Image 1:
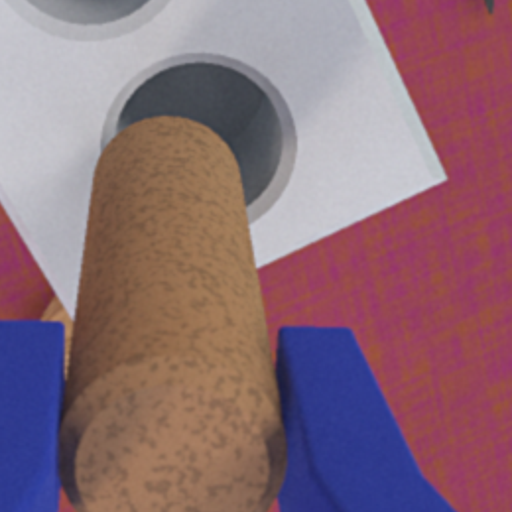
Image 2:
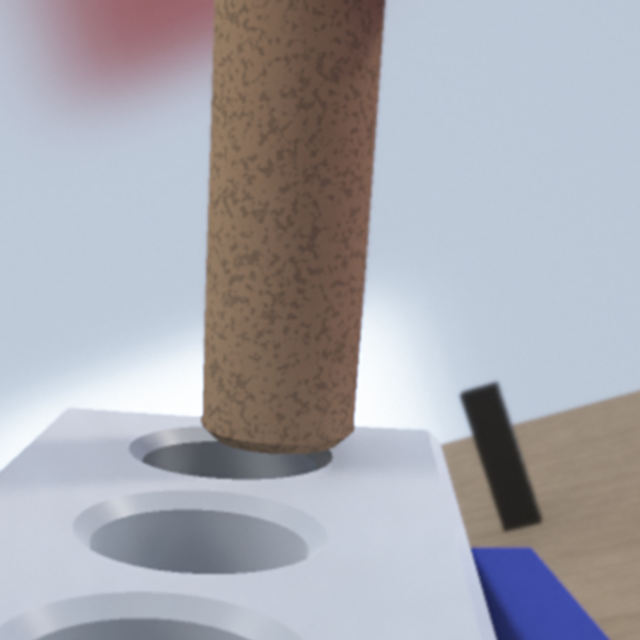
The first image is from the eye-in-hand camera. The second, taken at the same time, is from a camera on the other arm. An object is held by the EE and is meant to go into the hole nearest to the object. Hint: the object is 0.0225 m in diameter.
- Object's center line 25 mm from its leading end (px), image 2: [285, 266]
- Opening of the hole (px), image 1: [198, 148]
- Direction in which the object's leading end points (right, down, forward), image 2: [-0.02, 0.96, 0.29]
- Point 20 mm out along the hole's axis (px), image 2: [236, 315]
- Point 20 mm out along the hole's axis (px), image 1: [203, 196]
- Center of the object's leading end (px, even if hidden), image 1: [166, 183]

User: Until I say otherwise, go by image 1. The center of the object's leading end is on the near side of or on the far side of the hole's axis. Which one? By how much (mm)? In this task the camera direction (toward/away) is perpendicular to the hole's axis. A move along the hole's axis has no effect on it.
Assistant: 5 mm to the far side

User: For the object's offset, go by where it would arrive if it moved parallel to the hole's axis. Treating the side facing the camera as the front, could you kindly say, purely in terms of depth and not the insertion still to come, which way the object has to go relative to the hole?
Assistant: Toward the front
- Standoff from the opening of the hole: 2 mm
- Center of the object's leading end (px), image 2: [276, 437]

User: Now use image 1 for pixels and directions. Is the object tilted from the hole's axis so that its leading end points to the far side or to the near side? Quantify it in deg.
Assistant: 1° to the far side
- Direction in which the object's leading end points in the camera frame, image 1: [0.00, -0.38, 0.92]
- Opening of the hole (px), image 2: [230, 450]
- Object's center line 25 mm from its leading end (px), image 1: [167, 246]
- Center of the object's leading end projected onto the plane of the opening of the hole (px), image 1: [166, 178]

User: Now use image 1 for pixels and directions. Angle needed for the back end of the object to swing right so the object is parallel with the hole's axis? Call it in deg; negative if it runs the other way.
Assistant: 0

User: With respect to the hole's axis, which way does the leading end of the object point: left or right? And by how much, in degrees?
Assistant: 0°
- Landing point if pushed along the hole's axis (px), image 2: [275, 449]
